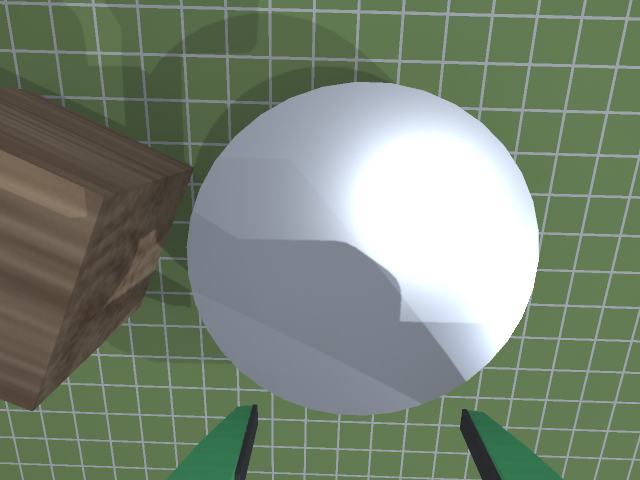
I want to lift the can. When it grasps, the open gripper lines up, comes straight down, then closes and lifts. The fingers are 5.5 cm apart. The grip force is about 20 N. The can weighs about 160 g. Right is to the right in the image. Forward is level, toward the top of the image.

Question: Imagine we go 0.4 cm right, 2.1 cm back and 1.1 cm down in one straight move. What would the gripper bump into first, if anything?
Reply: Nothing
